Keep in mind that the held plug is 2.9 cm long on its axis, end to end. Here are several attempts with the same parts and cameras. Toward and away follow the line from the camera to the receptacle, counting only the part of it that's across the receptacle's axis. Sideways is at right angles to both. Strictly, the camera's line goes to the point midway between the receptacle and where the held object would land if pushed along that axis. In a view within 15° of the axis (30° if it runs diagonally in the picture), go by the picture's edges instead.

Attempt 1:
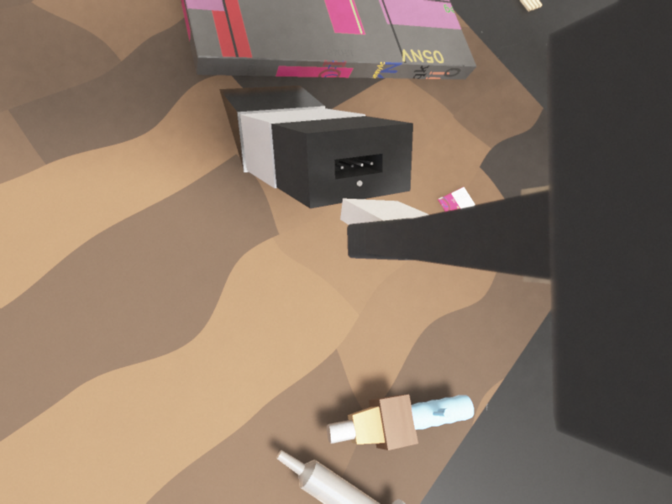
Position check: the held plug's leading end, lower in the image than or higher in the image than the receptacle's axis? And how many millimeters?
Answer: Lower, 12.4 mm
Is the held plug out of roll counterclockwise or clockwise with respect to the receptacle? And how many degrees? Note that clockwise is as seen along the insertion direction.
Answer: Clockwise, 10°
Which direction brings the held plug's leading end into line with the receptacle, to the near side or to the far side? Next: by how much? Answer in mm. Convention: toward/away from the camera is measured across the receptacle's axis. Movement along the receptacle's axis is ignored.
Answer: Far side, 3.7 mm
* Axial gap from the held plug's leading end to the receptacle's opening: 21.6 mm

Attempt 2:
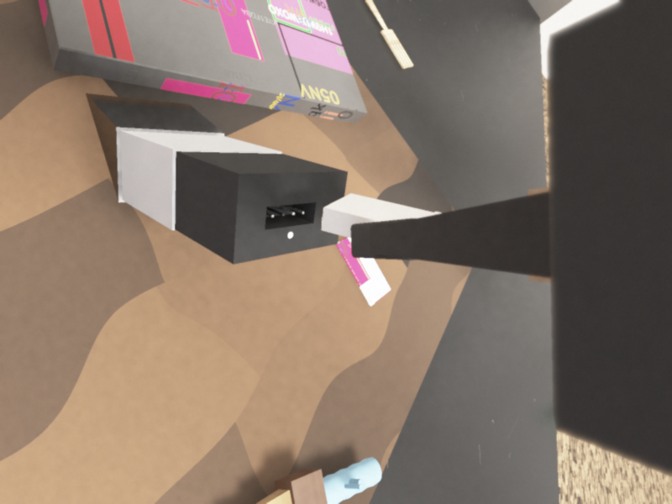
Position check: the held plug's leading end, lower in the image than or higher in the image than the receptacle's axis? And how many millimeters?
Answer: Higher, 6.3 mm
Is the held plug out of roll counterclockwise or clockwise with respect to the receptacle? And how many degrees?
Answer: Counterclockwise, 4°
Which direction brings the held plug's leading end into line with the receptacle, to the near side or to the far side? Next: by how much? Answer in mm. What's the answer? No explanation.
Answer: Near side, 2.6 mm
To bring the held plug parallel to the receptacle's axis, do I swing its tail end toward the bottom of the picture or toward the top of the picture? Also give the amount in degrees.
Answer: Down, 6°
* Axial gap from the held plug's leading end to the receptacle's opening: 14.2 mm

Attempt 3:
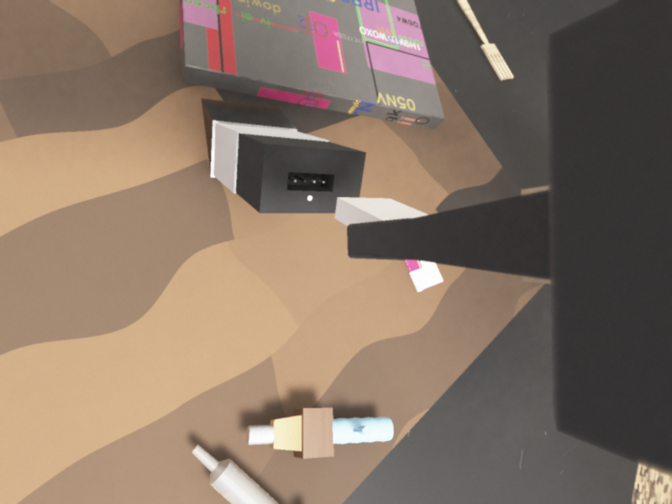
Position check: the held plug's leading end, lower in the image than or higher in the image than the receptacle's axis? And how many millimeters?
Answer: 0.0 mm
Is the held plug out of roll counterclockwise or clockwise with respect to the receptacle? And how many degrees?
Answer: 0°
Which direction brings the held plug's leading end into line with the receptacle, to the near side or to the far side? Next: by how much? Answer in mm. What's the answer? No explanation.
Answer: 0.0 mm
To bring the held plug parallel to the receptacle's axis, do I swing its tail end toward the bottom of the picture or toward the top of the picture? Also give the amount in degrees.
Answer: 0°
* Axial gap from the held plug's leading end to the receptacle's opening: 40.4 mm

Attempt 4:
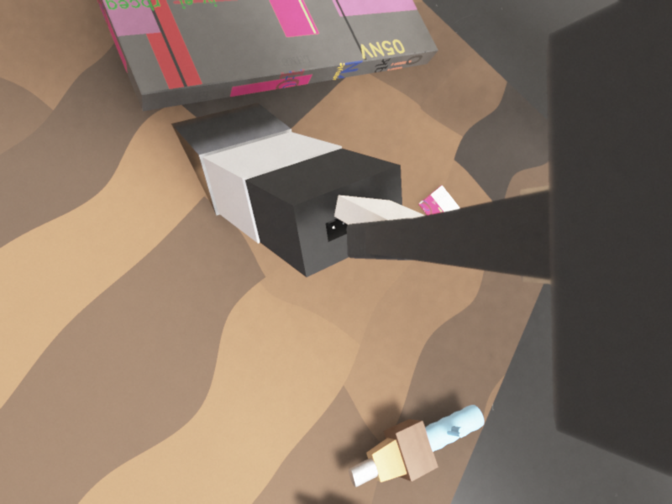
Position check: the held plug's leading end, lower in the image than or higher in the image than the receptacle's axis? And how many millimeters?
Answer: Higher, 5.9 mm
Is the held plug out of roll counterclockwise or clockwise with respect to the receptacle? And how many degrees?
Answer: Clockwise, 22°
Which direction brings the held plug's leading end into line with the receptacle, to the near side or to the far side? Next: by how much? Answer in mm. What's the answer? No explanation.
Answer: Far side, 4.1 mm
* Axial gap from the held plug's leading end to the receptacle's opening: 6.7 mm

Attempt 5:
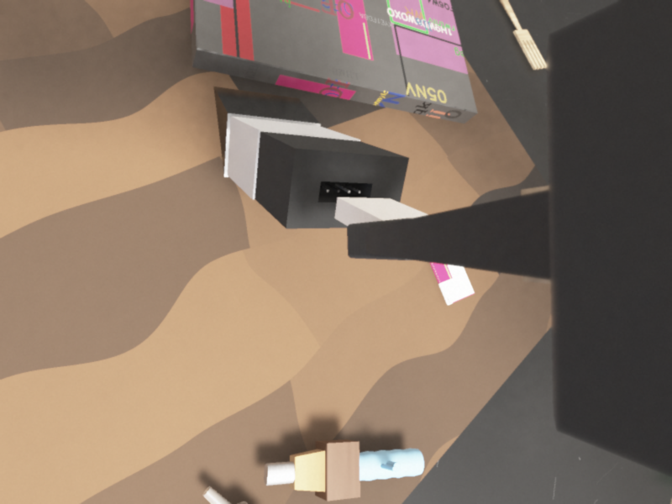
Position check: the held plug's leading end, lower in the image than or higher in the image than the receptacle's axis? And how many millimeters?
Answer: Lower, 1.6 mm
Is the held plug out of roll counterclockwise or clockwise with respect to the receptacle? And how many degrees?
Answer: 0°
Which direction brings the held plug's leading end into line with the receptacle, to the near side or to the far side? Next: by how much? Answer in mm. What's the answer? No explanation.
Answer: Near side, 0.9 mm
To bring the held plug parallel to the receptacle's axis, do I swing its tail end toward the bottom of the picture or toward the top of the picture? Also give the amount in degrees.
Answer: Down, 2°
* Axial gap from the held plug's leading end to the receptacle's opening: 11.8 mm

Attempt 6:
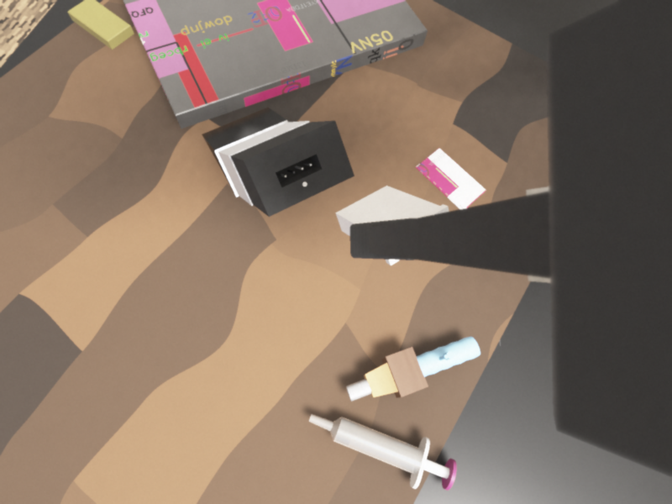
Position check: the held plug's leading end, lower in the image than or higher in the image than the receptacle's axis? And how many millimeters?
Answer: Lower, 5.7 mm
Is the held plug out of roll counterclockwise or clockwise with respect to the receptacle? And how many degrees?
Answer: Counterclockwise, 1°
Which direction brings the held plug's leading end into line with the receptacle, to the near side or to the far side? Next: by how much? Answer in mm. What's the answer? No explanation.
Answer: Near side, 5.5 mm
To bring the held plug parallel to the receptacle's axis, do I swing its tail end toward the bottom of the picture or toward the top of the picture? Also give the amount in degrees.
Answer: Up, 4°
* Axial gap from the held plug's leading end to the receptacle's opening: 58.7 mm

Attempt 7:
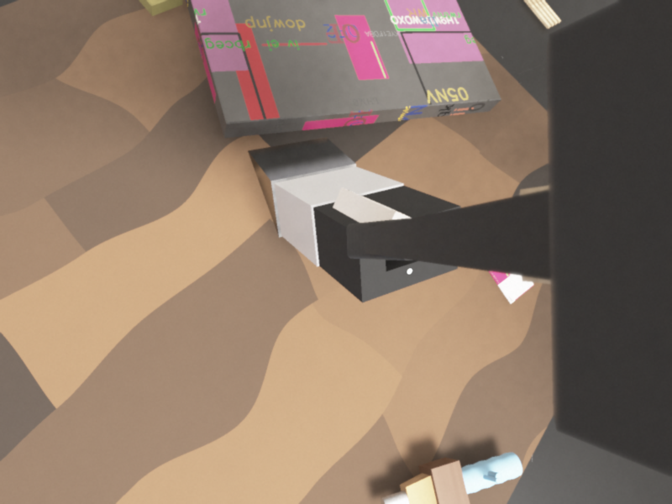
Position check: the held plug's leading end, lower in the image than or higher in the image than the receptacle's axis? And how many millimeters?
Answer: Higher, 6.6 mm
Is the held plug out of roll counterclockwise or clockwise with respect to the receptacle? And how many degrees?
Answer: Clockwise, 31°
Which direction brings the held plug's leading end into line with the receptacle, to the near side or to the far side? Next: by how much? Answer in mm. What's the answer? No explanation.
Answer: Far side, 29.3 mm
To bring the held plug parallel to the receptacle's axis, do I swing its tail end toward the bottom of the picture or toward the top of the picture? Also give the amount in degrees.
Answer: 0°
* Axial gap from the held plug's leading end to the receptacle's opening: 0.4 mm

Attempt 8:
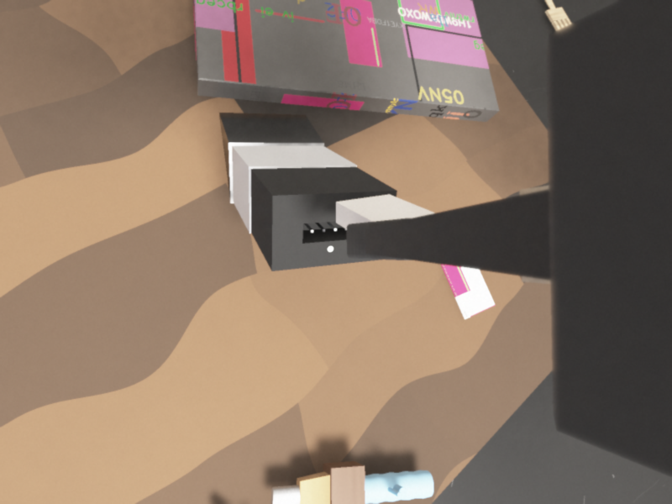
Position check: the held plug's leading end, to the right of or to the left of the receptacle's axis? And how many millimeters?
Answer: Right, 8.1 mm
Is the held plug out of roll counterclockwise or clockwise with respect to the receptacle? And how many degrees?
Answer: Counterclockwise, 3°
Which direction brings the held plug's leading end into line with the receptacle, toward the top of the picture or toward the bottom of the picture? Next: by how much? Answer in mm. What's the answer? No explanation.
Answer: Down, 9.9 mm
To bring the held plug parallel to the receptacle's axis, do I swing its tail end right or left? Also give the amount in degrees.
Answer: Left, 6°
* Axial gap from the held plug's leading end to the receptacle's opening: 7.5 mm
